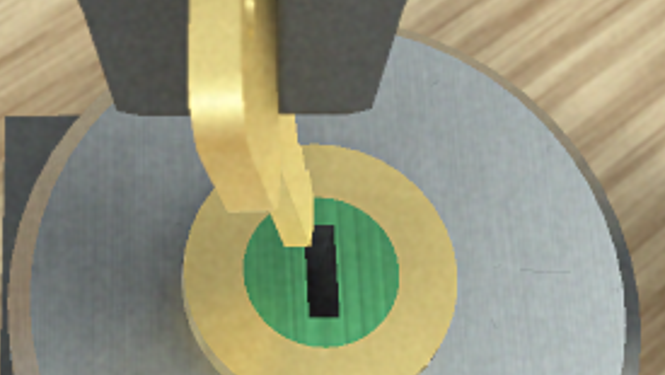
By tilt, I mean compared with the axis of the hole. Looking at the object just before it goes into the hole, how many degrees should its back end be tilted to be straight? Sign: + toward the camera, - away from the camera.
-8°

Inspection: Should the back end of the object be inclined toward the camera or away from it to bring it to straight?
The back end should be inclined 8° away from the camera.

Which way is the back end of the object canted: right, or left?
It's canted left.

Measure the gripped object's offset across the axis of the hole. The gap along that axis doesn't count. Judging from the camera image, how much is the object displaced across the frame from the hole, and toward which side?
3.3 mm toward the left

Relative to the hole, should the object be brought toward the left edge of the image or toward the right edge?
It should be brought toward the right edge.
